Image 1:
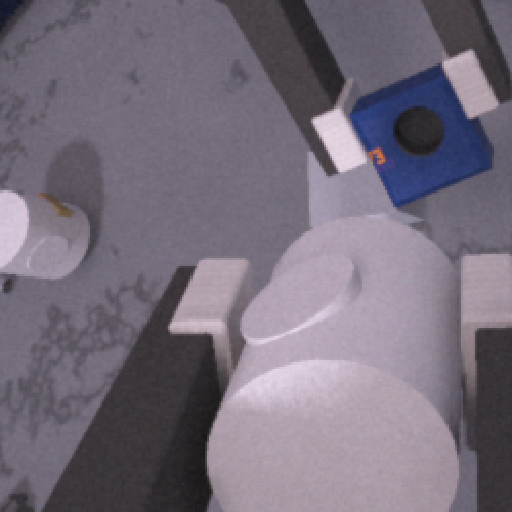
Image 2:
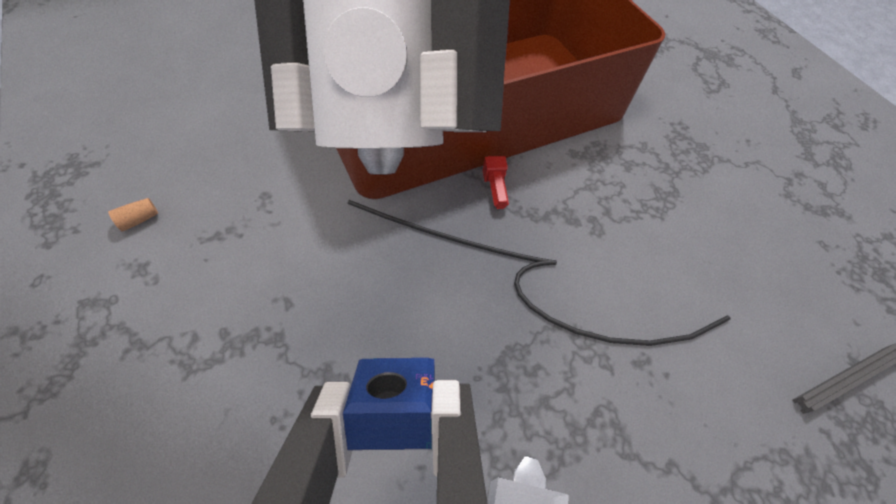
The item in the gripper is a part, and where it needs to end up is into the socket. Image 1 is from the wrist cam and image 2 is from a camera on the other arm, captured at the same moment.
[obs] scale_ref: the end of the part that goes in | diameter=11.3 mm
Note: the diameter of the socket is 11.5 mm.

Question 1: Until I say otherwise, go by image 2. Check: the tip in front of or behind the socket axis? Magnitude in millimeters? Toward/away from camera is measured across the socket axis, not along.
1.6 mm behind
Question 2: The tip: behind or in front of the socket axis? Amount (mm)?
1.6 mm behind
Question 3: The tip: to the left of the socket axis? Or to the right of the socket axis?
right
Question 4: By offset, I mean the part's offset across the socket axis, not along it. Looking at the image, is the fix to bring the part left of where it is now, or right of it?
The fix is to bring it left.
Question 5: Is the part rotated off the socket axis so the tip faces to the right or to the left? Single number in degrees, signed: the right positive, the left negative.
-1
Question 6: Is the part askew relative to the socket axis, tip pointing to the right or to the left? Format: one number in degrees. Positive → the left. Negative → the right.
1
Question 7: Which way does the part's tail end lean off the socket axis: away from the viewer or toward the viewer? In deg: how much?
5° away
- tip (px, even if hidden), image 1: (371, 278)
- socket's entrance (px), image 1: (419, 131)
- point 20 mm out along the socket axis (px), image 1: (410, 162)
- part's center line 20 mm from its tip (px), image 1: (355, 357)
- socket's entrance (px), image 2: (386, 385)
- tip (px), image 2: (381, 172)
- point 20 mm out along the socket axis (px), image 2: (381, 328)
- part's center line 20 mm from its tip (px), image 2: (378, 88)
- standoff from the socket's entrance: 64.8 mm
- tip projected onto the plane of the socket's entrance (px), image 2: (396, 380)
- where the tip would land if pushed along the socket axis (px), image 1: (412, 144)
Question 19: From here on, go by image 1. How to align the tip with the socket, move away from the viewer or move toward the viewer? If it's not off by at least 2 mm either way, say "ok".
toward
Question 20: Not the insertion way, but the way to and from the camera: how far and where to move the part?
3.5 mm closer to the camera
